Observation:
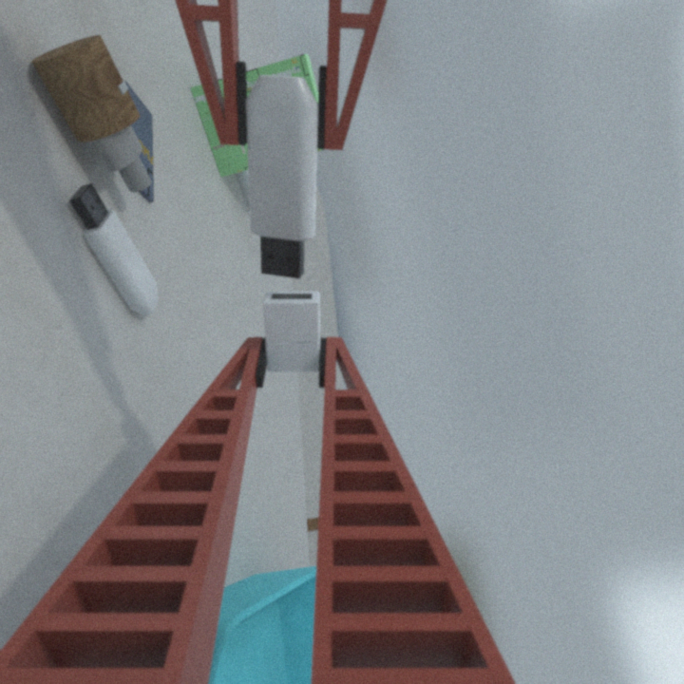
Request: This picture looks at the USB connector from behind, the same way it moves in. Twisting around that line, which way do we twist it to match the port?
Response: Counterclockwise.
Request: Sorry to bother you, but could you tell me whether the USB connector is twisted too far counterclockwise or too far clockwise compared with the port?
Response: Clockwise
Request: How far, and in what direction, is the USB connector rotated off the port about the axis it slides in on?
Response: 14.9 degrees clockwise
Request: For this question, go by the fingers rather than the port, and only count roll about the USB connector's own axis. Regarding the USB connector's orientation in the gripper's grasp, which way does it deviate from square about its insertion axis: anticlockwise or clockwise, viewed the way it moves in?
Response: Clockwise
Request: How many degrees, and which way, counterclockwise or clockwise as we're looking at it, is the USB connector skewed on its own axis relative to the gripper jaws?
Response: 14.9 degrees clockwise
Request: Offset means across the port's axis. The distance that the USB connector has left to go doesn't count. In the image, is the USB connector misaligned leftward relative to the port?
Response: Yes
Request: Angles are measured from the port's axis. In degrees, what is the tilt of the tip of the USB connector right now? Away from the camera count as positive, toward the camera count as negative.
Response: +1.7°
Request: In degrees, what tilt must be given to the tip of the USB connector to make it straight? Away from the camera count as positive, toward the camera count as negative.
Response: -1.7°
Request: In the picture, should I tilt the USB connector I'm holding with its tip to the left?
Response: No
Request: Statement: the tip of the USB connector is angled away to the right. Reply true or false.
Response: false
